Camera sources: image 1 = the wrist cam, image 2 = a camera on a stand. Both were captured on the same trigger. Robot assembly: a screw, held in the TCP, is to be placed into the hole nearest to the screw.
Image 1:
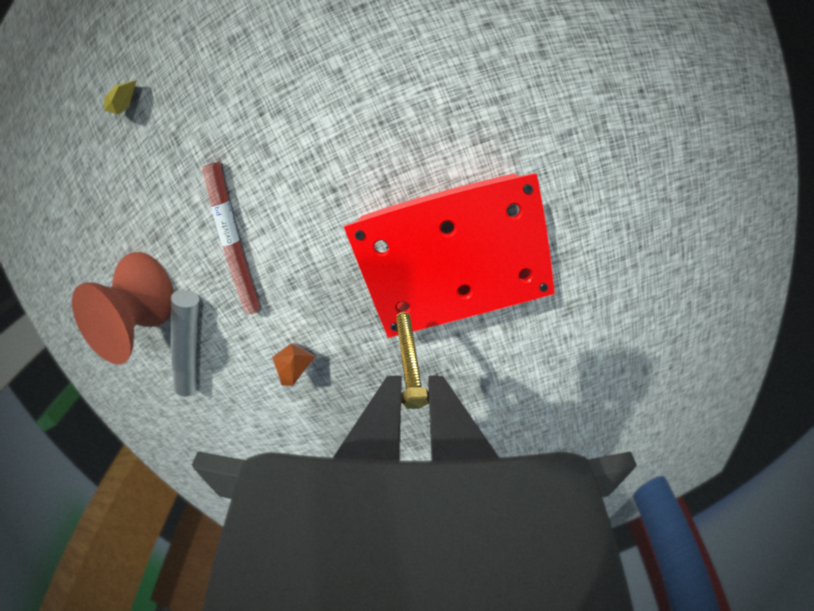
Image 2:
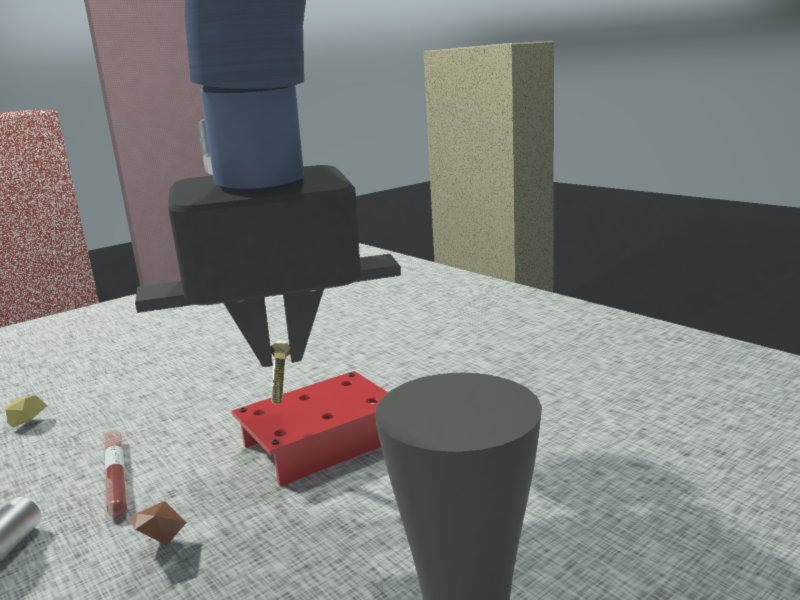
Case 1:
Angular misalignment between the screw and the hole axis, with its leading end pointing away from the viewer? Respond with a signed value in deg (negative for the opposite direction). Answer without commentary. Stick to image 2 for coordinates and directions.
20

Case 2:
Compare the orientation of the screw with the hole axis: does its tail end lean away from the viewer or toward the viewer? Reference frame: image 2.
Toward

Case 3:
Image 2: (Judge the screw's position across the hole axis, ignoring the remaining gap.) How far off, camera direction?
5.6 mm too far from the camera.

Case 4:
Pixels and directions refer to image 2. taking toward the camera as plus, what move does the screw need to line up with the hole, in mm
+5.6 mm

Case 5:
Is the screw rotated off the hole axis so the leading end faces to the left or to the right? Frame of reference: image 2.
Left
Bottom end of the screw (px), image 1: x=403, y=316
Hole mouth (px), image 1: x=403, y=308
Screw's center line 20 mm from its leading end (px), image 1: x=409, y=356
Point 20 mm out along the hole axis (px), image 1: x=402, y=331
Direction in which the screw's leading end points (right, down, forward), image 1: [-0.13, -0.76, 0.64]
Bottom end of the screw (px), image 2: x=276, y=400
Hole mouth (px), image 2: x=280, y=432
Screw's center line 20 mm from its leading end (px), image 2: x=278, y=374
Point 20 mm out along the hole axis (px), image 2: x=276, y=400
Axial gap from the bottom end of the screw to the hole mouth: 17.1 mm
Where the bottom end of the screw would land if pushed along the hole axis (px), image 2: x=280, y=428
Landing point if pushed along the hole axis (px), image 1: x=404, y=297
